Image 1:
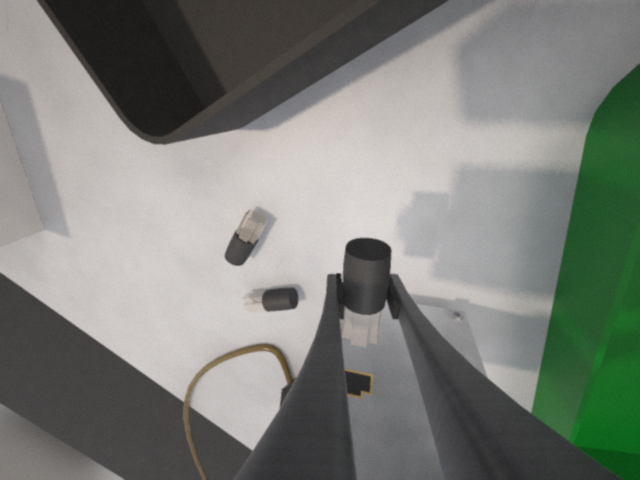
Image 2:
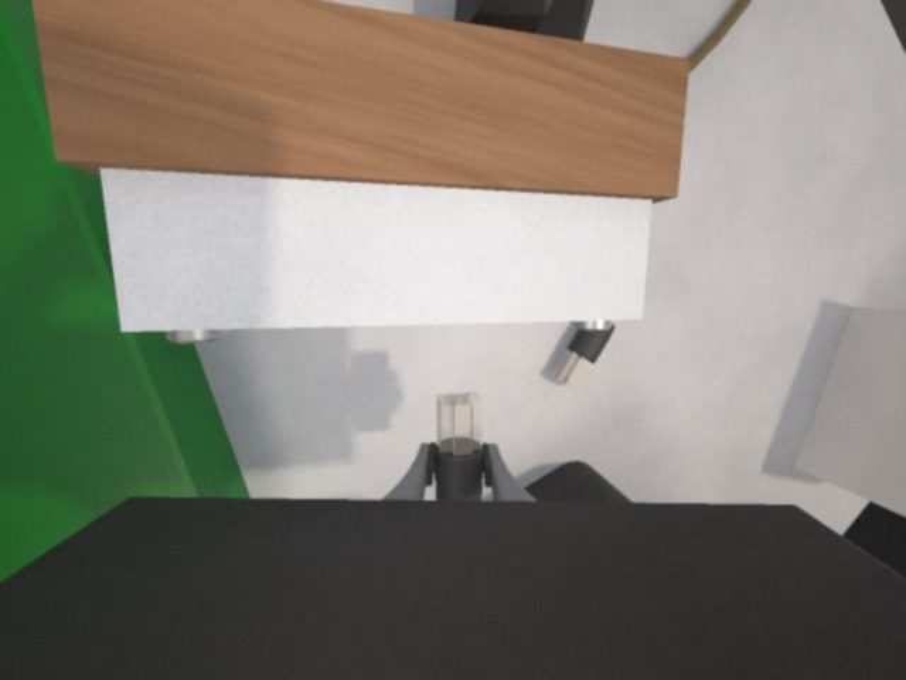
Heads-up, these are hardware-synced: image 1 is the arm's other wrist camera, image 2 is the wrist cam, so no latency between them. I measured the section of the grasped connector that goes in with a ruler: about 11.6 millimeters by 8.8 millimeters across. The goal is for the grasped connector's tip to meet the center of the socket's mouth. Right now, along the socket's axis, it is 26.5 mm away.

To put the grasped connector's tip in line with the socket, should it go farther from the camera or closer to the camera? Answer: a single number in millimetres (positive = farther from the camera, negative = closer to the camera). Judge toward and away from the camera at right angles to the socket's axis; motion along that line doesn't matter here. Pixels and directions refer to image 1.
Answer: 0

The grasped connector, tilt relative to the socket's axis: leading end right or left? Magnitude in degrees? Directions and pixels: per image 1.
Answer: 0°

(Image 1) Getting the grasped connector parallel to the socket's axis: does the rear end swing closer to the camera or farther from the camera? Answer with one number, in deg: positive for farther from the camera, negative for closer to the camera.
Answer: 0

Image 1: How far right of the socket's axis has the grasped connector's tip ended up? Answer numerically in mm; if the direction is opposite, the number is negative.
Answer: 0

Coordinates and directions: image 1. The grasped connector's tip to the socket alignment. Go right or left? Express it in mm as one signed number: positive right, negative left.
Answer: 0

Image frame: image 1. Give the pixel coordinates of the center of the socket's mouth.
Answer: (355, 380)

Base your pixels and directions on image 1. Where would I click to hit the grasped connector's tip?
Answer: (360, 333)

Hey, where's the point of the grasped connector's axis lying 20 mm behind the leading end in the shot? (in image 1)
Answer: (364, 287)

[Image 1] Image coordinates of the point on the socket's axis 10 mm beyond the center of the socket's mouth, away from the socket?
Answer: (356, 364)

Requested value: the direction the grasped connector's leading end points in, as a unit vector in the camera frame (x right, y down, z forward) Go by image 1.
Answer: [0.00, 0.89, 0.46]

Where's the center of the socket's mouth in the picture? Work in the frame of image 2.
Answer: (459, 301)

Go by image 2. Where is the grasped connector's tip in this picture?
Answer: (459, 396)

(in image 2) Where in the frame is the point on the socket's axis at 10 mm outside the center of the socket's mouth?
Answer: (459, 338)

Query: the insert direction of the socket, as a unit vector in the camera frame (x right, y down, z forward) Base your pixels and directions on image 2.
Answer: [0.00, -0.99, -0.15]

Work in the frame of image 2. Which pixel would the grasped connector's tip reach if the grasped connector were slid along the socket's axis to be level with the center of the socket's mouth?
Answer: (459, 301)

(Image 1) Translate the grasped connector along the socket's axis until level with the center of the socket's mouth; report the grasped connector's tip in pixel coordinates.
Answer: (355, 380)
